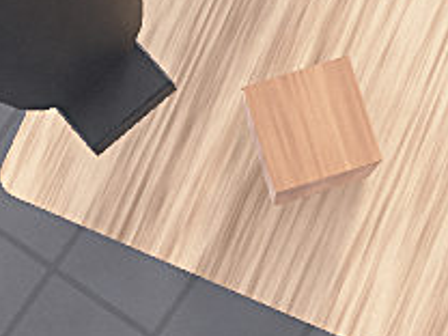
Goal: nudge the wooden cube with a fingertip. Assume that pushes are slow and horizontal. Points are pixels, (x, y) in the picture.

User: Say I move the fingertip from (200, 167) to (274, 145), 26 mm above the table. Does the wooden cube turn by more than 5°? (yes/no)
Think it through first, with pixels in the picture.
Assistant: In the picture, it goes mostly right.
The center of mass is at (309, 135).
The push's line passes through the center of mass.
Pushing right, through the center of mass, slides it with almost no turn.
Answer: no
